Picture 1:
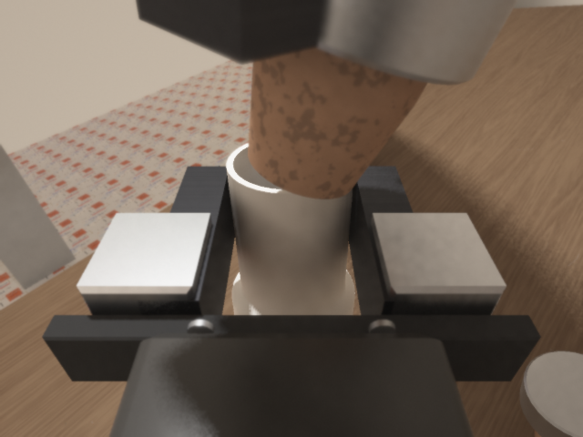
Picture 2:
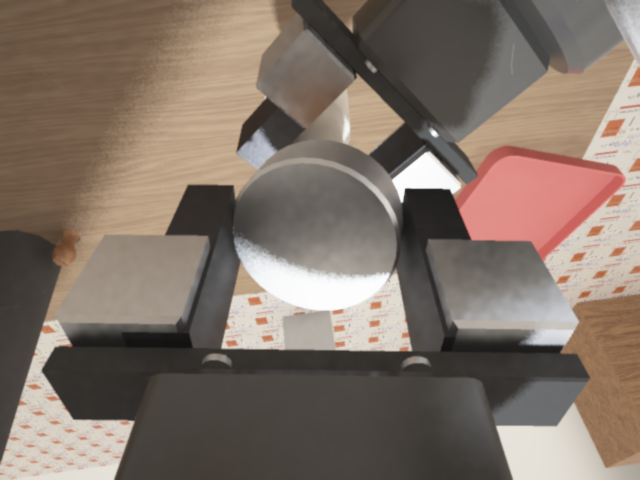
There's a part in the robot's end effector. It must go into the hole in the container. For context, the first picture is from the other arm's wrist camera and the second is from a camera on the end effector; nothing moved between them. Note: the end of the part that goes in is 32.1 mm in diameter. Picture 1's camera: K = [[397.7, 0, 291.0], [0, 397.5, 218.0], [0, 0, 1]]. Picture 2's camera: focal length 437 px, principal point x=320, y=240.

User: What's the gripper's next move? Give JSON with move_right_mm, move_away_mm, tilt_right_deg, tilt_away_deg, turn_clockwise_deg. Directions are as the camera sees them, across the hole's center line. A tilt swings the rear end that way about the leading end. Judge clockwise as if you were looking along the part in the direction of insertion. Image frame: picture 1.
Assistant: {"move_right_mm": -2.7, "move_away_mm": 24.0, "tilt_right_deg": -18, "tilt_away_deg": 2, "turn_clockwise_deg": 0}
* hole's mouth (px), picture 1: x=290, y=160
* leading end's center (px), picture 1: x=301, y=165
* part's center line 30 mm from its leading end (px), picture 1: x=354, y=22
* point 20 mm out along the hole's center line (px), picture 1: x=289, y=89
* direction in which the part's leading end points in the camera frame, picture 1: [-0.29, 0.76, 0.58]
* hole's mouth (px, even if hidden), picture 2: x=300, y=201
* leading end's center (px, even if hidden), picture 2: x=340, y=178
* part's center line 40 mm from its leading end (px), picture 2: x=316, y=234
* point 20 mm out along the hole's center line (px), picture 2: x=298, y=237
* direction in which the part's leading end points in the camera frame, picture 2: [0.20, -0.49, 0.85]
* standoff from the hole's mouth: 11 mm
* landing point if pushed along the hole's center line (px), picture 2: x=339, y=160
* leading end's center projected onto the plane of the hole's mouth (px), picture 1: x=301, y=206
